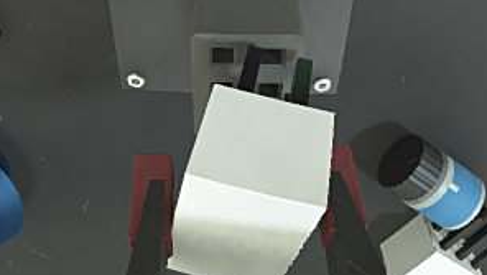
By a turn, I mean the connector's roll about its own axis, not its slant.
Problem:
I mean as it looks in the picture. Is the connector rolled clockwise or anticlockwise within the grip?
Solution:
Clockwise
